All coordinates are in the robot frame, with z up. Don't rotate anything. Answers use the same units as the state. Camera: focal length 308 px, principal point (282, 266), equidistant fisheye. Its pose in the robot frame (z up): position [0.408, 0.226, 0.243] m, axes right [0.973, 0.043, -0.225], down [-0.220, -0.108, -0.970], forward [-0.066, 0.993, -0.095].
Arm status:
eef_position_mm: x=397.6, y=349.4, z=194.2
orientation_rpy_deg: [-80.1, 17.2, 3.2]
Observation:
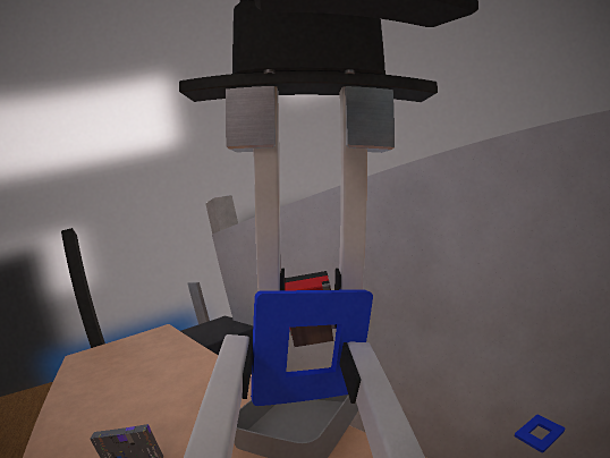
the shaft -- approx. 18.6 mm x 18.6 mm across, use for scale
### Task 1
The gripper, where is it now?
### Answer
x=397.6, y=349.4, z=194.2
